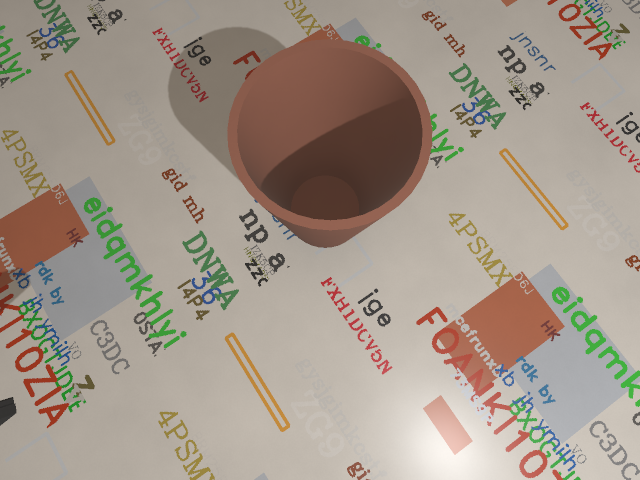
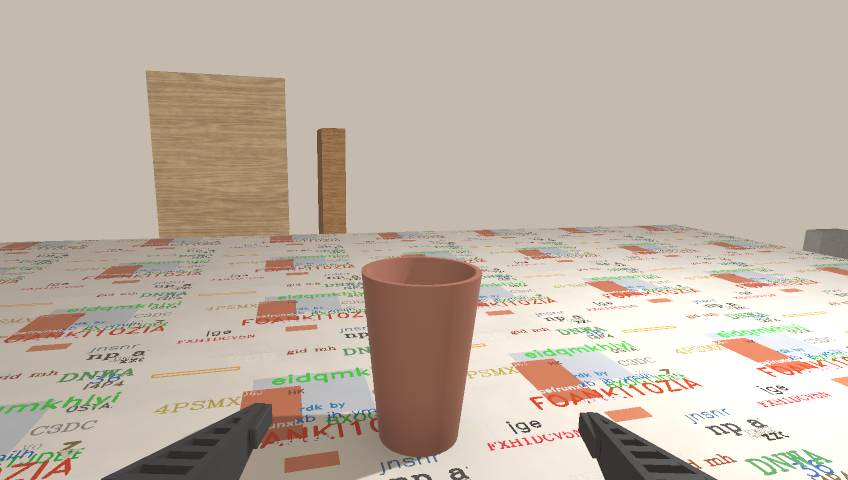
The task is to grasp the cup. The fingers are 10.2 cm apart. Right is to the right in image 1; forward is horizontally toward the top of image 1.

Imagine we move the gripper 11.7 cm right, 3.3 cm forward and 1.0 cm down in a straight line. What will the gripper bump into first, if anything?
Nothing
